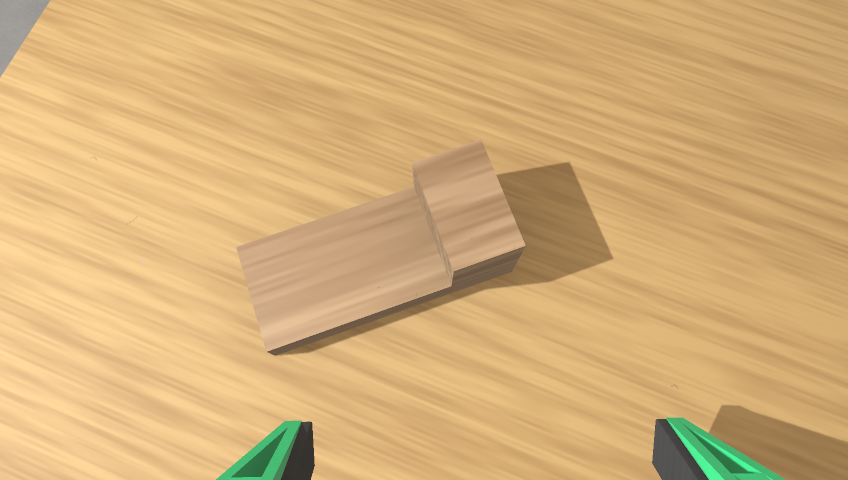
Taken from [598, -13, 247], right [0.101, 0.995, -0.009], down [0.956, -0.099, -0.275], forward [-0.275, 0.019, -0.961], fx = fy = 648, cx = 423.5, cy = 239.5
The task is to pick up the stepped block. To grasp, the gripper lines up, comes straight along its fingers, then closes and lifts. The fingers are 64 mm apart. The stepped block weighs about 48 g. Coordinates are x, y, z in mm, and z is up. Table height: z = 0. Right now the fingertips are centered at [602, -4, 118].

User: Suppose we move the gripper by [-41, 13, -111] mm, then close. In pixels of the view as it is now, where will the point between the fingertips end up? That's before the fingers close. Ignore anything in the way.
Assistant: [480, 314]

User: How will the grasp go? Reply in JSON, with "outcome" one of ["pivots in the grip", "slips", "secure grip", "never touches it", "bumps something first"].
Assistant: {"outcome": "bumps something first"}

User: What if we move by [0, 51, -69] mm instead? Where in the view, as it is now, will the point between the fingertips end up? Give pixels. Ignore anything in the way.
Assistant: [636, 417]

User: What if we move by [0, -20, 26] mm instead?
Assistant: [360, 460]

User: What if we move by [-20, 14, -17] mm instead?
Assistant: [528, 341]

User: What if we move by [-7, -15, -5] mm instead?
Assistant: [403, 412]

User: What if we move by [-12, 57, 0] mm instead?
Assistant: [764, 348]
